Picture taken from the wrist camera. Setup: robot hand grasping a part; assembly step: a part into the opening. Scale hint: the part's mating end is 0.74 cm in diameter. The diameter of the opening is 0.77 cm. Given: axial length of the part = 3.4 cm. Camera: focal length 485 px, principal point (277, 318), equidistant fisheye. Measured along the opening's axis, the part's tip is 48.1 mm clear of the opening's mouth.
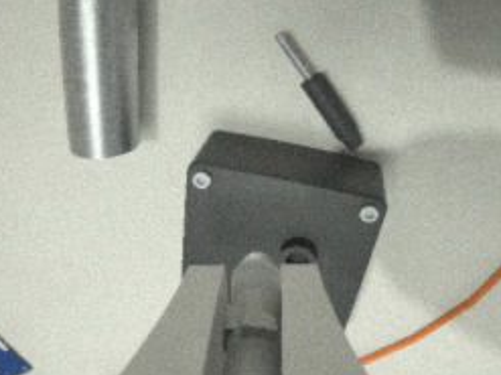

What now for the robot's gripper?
Tilt the part's back end 6.9° left, pivoting on its tip. Move the part 9 mm right and 33 mm farther from the camera. Then push it straight in.
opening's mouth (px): (297, 262)
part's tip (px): (258, 262)
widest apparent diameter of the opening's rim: 24 px
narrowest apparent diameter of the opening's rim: 19 px
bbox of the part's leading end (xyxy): [245, 251, 271, 272]
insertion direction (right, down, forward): [0.12, -0.67, 0.73]
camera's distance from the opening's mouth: 15.5 cm
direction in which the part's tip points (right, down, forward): [0.00, -0.68, 0.73]
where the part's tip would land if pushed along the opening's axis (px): (284, 163)
